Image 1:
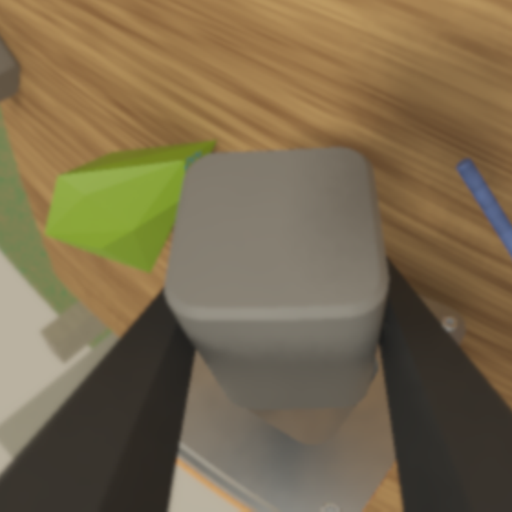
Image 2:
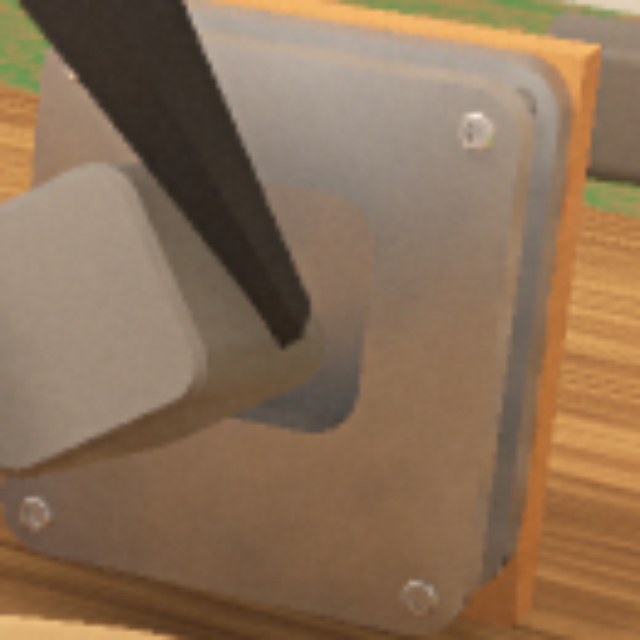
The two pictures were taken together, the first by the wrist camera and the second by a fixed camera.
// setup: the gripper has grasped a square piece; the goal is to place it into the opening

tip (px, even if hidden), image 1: (296,345)
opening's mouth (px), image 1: (301,374)
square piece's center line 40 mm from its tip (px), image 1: (279,249)
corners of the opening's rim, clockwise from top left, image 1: (286,305), (387,358), (320,454), (212,385)
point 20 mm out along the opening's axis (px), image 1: (304,335)
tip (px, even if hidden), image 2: (188,304)
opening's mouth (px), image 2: (247,300)
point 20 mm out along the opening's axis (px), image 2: (196,334)
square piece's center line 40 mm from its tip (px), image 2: (76,319)
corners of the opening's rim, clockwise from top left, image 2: (144,160), (380,202), (352,442), (120,394)
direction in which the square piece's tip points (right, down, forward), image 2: [0.42, 0.00, 0.91]
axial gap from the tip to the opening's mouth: 22.0 mm
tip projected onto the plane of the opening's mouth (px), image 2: (245,268)
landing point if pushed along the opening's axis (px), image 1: (295,387)
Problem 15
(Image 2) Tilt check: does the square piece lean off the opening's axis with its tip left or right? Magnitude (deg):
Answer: 0°
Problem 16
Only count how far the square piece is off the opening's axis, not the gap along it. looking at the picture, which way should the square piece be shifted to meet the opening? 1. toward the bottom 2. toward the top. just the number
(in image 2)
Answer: 1
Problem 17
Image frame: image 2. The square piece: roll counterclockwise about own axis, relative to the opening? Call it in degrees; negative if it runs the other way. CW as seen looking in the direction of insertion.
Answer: 34
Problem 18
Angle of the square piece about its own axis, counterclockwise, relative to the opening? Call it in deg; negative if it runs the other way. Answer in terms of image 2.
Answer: 34
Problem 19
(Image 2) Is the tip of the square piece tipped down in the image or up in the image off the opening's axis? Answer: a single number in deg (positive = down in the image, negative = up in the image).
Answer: 10
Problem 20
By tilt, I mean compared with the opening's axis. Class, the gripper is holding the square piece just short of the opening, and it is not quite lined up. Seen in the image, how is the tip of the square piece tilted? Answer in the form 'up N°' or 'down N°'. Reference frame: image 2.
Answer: down 10°
